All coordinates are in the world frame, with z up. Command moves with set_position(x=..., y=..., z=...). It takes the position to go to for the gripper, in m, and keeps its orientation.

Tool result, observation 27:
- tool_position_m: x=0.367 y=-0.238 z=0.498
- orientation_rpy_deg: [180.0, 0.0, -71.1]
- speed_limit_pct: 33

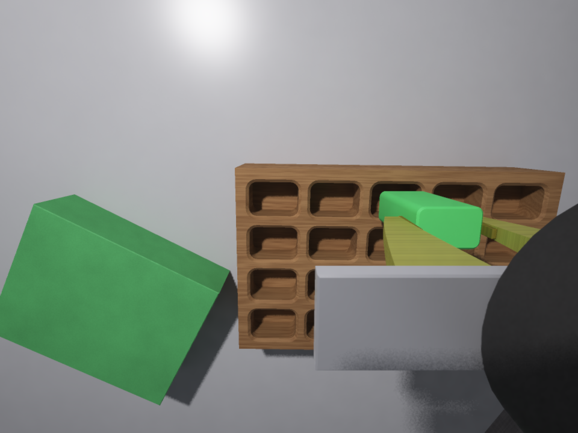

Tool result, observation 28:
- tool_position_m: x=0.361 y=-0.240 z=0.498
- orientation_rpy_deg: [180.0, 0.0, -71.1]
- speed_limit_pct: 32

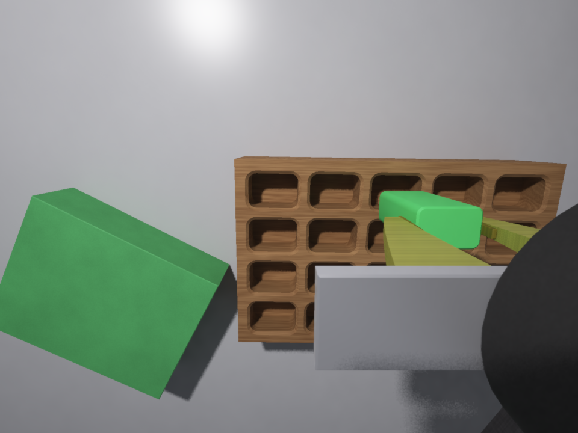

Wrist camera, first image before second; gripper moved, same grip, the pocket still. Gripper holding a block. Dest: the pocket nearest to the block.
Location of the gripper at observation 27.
x=0.367 y=-0.238 z=0.498

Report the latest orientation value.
[180.0, 0.0, -71.1]
